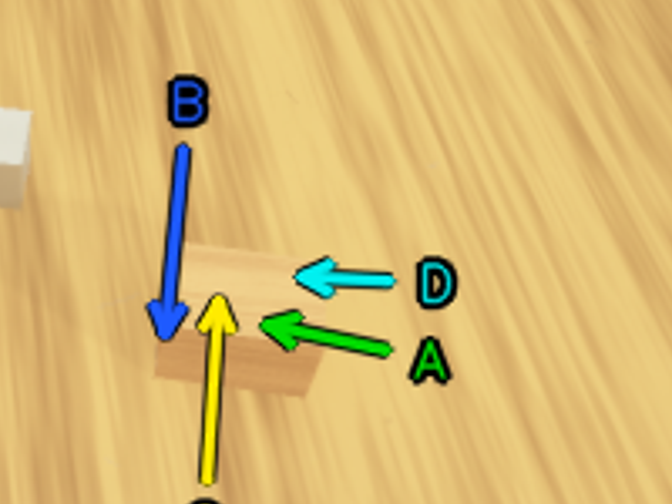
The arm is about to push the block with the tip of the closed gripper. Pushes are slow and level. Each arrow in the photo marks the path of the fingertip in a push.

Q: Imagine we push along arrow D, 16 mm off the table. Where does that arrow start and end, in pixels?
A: From (389, 280) to (301, 276)

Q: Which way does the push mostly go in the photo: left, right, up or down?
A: left

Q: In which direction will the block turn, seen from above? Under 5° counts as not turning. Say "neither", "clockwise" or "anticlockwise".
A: anticlockwise
